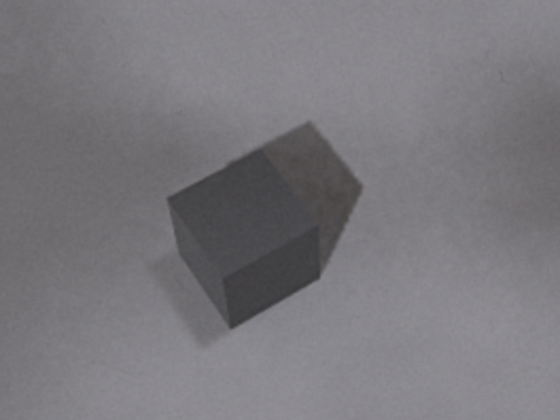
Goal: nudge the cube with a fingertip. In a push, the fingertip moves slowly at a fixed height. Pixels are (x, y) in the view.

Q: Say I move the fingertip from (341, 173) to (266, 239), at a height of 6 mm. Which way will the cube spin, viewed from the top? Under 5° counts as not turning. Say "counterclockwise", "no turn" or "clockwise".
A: no turn
